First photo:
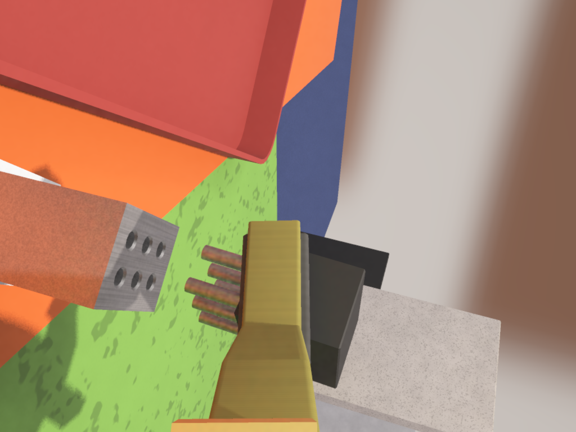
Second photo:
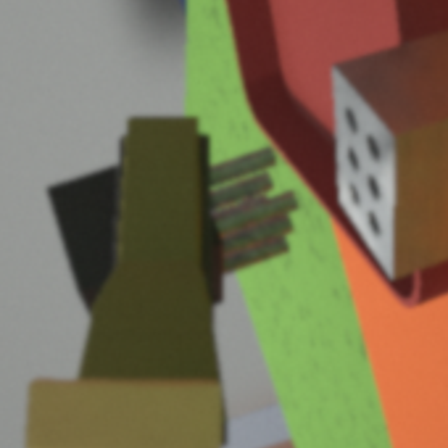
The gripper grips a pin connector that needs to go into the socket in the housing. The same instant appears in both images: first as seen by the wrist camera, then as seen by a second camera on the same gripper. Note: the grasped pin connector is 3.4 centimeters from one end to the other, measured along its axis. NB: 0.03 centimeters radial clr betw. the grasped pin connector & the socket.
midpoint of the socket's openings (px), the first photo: (142, 262)
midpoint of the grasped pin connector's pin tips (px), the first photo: (202, 284)
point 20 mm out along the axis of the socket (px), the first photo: (225, 285)
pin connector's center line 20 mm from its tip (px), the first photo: (288, 312)
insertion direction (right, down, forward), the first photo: [-0.95, -0.23, 0.20]
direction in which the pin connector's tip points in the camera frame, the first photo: [-0.94, -0.26, 0.22]
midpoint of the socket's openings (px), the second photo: (363, 173)
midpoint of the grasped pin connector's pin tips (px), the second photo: (280, 201)
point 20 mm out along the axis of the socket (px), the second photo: (247, 210)
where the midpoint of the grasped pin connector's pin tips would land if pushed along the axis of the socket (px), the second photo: (366, 173)
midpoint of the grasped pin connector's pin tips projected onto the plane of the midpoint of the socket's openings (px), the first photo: (142, 268)
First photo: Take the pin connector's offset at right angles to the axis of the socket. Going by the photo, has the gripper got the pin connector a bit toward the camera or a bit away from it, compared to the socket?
A bit away from the camera, 0.8 mm.
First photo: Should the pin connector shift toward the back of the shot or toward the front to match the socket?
Toward the front
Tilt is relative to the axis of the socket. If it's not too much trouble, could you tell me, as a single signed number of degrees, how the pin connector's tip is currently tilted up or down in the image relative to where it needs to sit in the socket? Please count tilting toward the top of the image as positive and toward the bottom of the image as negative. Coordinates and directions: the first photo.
+2.3°
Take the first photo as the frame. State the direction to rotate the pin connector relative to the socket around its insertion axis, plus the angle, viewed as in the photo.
counterclockwise, 23.4°
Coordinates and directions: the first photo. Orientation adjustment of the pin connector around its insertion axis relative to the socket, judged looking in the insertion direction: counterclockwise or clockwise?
counterclockwise
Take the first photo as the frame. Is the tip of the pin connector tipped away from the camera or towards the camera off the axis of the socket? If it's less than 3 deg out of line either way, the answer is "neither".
neither
